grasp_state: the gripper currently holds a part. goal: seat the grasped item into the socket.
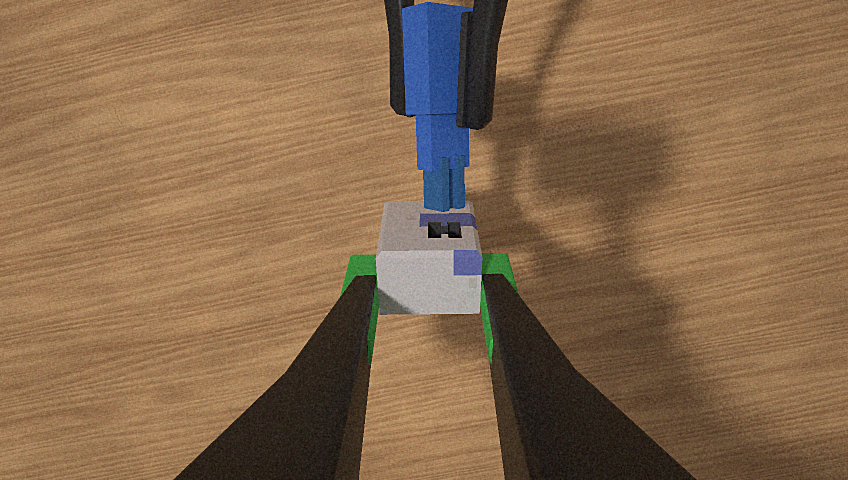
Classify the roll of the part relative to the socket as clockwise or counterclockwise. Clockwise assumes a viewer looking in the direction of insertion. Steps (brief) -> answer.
Across its tip, its midline runs from (433, 210) to (455, 206)
Matched to the socket, that would run from (429, 208) to (458, 207)
So it's rolled about 39° counterclockwise
=> Counterclockwise

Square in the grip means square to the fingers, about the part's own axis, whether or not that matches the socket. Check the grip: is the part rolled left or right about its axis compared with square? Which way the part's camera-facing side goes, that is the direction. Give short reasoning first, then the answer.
Across its tip, its midline runs from (433, 210) to (455, 206)
Square in the fingers, that would run from (436, 210) to (452, 205)
So it's rolled about 16° left
=> Left

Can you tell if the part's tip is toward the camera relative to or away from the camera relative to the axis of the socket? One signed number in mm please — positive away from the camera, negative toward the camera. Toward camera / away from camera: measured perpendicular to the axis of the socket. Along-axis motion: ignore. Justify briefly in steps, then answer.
Tip at (444, 208), socket at (444, 229)
Gap along the axis ≈ 7.3 mm
Pushed straight in, it lands at (444, 233)
Its miss has a component of 4.0 px toward the camera
Scale that way ≈ 1.89 px/mm
Offset = 4.0 / 1.89 = 2.1 mm
=> -2.1

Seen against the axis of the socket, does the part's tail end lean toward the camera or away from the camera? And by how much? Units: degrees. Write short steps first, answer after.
If it were straight, the part would be seen about 63° from end-on
It's seen about 79° from end-on
Its tail end leans 79 - 63 = 16° away from the camera, so its tip points toward the camera
=> 16° away

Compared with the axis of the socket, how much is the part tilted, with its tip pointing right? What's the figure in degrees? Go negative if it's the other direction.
1

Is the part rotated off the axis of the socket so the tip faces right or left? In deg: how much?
1° right

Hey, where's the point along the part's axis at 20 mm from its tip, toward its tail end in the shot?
(442, 125)

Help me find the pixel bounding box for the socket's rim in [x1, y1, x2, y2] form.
[428, 222, 461, 237]

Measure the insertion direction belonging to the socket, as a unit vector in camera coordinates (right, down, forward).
[0.01, 0.87, 0.50]

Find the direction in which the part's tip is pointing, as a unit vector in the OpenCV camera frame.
[0.03, 0.97, 0.25]

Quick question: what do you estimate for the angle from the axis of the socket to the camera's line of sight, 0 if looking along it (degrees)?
61
